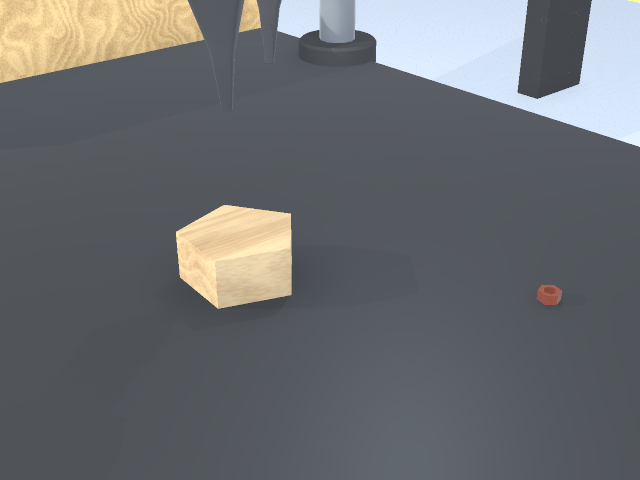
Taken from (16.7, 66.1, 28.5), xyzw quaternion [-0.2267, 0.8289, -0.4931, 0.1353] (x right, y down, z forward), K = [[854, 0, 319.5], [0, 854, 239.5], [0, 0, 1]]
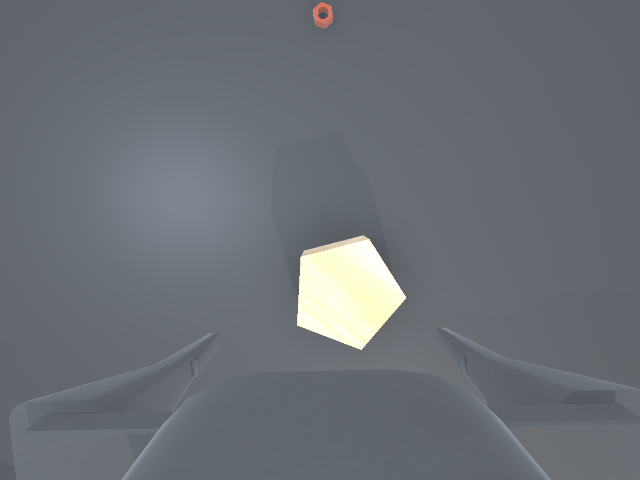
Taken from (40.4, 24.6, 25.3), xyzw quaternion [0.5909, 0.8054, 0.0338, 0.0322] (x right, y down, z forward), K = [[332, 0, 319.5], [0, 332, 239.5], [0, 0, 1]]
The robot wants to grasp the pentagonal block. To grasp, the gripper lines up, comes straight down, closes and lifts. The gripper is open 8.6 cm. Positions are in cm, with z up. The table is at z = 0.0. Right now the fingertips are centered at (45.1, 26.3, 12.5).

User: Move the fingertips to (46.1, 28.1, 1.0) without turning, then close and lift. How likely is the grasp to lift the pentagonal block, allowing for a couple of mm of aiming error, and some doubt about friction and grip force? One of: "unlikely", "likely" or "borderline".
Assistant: likely

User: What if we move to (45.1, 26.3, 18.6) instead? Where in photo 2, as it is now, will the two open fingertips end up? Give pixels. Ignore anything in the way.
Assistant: (130, 450) and (533, 443)
